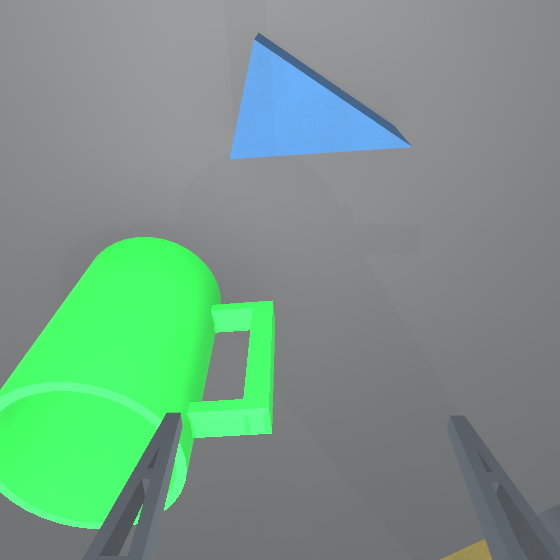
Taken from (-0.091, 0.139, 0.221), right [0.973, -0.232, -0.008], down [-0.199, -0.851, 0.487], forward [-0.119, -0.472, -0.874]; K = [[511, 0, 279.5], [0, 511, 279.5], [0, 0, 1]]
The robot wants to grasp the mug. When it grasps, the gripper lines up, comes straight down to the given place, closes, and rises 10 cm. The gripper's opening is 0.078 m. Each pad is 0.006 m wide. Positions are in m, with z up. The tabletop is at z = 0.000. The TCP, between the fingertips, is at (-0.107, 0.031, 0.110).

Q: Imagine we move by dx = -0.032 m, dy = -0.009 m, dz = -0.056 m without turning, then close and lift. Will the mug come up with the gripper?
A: Yes.

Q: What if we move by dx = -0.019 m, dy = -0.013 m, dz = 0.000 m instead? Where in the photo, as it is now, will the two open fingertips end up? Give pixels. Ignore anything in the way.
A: (138, 461) and (390, 463)

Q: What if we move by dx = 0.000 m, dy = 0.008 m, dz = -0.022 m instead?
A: (185, 353) and (427, 355)

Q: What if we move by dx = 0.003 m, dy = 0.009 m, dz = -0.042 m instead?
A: (201, 314) and (421, 316)

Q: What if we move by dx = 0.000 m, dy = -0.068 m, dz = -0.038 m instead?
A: (249, 471) and (435, 473)

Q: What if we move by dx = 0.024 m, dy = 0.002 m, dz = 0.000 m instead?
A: (258, 400) and (532, 403)

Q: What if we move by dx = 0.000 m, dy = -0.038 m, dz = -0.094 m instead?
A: (240, 336) and (400, 337)

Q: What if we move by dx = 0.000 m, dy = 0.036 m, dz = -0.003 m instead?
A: (140, 313) and (434, 316)
